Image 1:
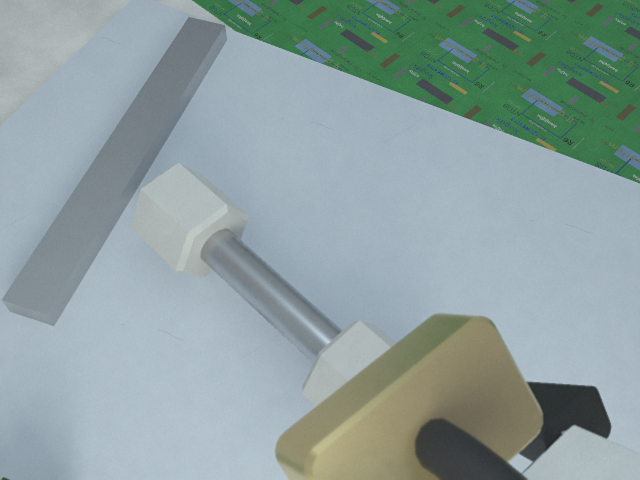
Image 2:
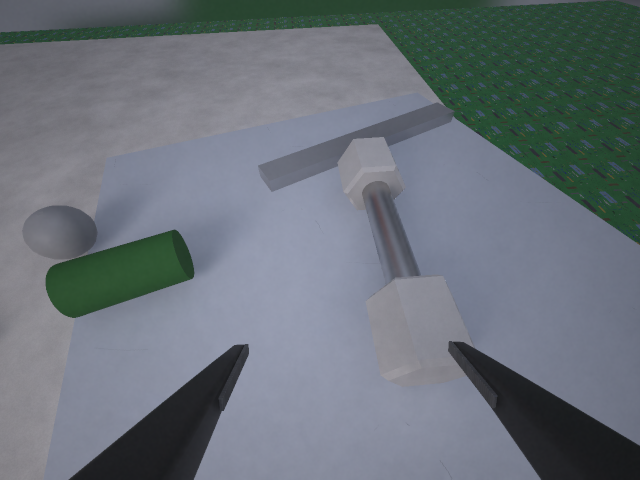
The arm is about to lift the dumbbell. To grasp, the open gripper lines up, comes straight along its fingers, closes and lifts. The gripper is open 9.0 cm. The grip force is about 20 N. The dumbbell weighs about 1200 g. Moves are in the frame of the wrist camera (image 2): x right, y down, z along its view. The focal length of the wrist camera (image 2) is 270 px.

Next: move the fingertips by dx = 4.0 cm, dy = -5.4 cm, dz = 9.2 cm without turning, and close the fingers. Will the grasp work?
Yes.

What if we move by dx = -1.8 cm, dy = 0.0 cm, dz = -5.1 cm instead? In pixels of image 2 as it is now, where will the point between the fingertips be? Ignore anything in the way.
(300, 422)

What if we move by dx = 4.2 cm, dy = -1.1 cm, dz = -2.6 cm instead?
(473, 345)

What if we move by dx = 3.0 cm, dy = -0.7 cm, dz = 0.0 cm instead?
(415, 332)

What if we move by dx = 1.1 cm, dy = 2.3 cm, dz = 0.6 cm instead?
(368, 390)

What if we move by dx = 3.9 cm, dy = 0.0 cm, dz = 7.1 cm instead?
(392, 307)

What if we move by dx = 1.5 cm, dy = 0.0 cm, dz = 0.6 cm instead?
(378, 342)

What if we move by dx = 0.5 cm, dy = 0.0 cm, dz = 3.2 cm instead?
(351, 325)
